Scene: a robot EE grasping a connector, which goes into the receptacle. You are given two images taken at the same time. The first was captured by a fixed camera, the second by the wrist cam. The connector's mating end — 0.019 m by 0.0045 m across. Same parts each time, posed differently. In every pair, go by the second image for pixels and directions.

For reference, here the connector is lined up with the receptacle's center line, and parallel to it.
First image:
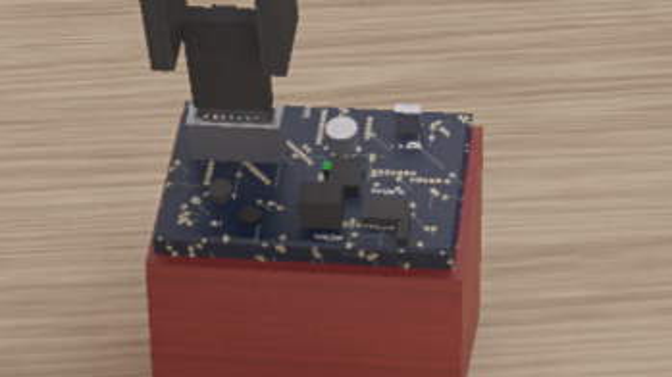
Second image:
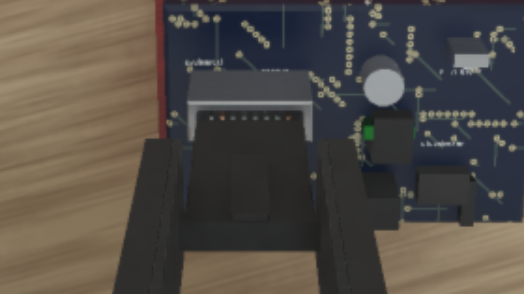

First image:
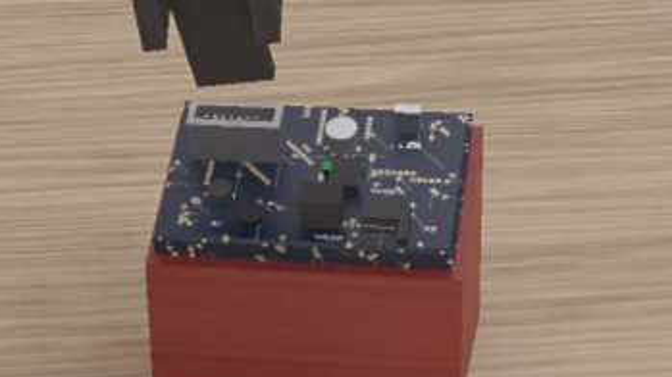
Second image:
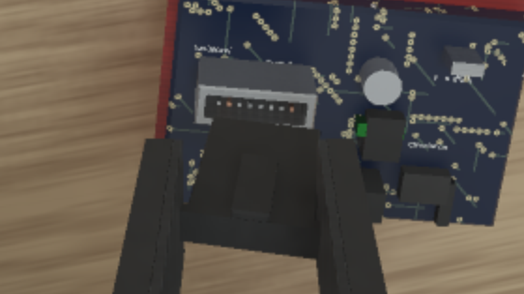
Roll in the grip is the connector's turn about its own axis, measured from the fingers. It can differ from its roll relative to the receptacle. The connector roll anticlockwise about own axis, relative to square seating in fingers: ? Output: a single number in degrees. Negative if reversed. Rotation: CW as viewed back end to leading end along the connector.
-4

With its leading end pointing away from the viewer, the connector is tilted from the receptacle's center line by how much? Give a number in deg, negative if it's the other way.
+2

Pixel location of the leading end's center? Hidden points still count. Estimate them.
(265, 133)

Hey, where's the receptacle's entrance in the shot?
(255, 110)

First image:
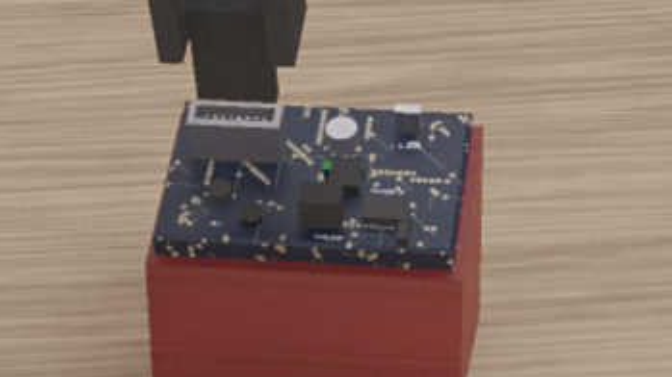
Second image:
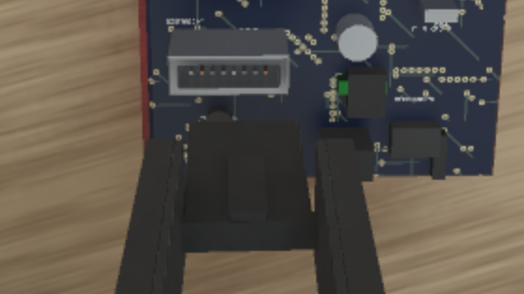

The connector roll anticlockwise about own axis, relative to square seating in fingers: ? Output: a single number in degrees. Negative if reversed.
0

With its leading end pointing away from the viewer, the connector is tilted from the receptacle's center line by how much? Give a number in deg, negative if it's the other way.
0

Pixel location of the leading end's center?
(243, 131)

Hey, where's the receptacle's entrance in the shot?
(228, 76)

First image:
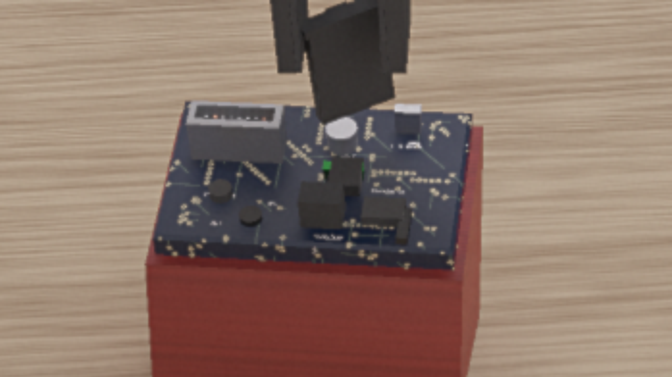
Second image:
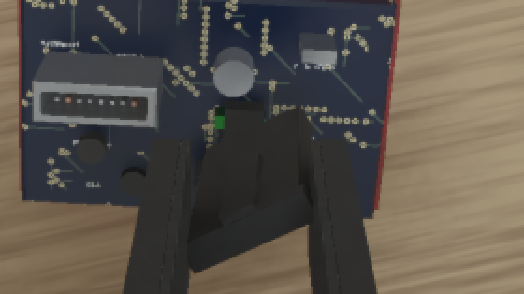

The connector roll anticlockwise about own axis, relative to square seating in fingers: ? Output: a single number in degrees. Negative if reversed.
+28

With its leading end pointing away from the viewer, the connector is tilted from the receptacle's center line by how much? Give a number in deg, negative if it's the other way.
+3

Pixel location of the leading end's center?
(258, 136)

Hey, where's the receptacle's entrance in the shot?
(94, 106)
